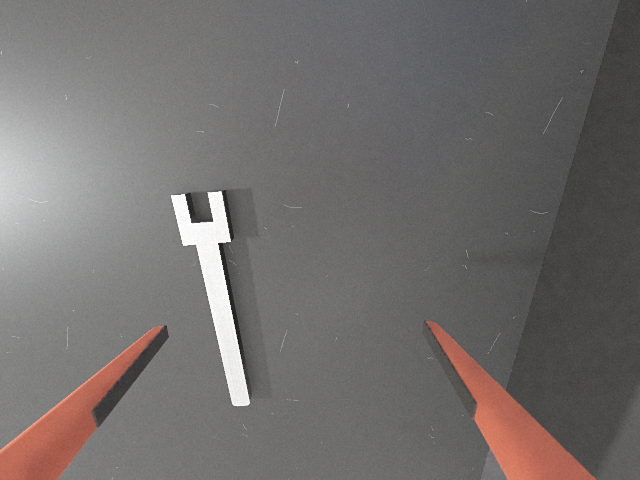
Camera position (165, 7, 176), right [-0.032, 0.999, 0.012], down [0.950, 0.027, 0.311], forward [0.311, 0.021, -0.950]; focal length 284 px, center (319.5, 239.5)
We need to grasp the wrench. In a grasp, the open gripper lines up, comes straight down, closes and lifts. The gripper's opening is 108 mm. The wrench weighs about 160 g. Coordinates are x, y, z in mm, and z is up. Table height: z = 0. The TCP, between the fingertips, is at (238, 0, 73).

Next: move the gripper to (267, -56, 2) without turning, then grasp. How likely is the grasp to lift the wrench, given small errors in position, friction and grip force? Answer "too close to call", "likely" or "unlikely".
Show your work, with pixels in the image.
Open fingertips: (141, 301) and (299, 299)
Their height above the table: 2 mm
Way in: clear.
The fingers overlap it by 6 mm from their tips.
Width at the pads: 13 mm
Once gripped, the pads press on it head-on.
Weight: about 160 g
Center of mass: (221, 300), 1 mm horizontally from the middle of where it's gripped
The pads can hold that.
Answer: likely
